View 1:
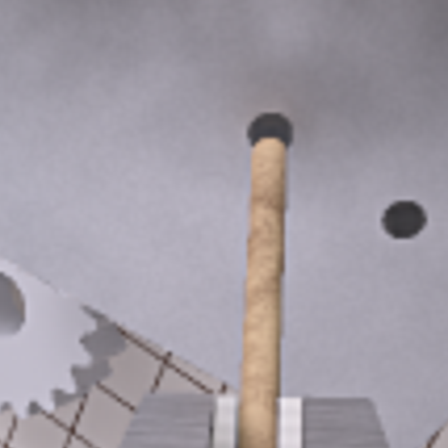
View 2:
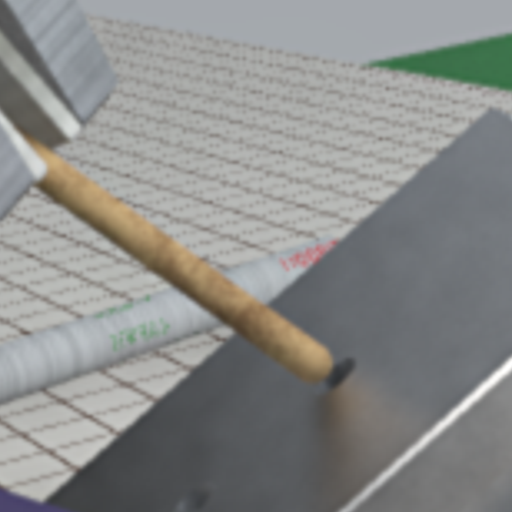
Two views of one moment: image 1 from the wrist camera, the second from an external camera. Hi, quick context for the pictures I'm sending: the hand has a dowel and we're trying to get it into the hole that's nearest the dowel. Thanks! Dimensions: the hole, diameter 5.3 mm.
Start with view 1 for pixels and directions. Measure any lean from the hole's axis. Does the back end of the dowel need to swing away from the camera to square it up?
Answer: No
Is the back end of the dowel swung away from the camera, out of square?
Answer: Yes
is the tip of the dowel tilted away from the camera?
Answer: no
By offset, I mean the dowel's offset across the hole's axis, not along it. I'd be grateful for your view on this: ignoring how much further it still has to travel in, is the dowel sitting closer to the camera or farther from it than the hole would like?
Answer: farther
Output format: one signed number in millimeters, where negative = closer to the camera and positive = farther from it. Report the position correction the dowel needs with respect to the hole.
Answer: -0.9
